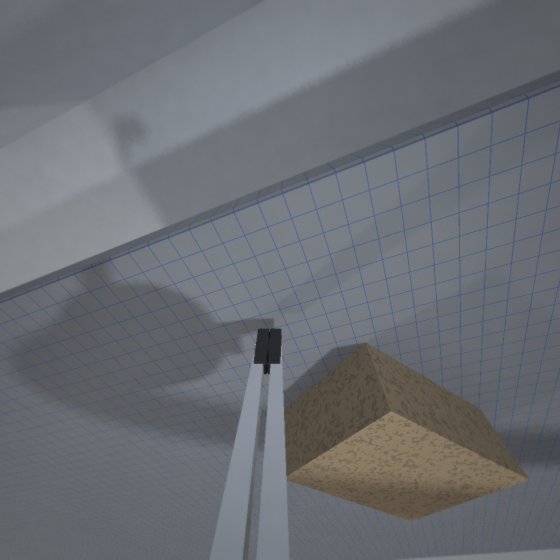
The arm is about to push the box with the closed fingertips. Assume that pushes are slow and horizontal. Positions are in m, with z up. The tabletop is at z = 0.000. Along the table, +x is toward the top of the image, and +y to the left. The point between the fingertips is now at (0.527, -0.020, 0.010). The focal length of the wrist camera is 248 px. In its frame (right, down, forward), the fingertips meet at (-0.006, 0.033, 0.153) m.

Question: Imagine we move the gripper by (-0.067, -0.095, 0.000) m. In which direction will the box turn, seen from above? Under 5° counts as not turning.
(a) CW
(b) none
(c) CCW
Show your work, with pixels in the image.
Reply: The push goes from (270, 333) to (398, 401).
In the image, it goes mostly right.
The center of mass is at (390, 440). Projected to the push's height, it's at (383, 421).
The push's line passes above the center of mass.
Pushing right, above the center of mass, turns it clockwise.
Answer: a

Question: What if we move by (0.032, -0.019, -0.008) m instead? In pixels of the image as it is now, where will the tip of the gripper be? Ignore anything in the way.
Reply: (302, 282)

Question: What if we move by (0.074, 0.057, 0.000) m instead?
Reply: (145, 212)
